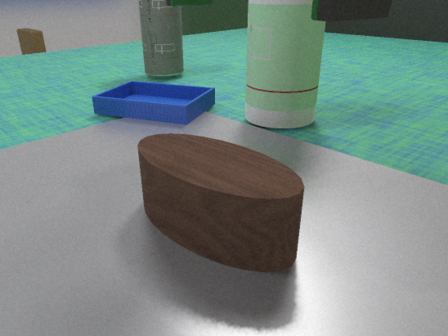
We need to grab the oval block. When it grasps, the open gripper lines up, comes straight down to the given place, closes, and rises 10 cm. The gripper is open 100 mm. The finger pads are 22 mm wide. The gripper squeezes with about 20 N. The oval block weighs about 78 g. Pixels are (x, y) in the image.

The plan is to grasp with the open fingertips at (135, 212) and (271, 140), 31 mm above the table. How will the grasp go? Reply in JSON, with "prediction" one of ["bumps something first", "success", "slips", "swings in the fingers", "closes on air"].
{"prediction": "success"}
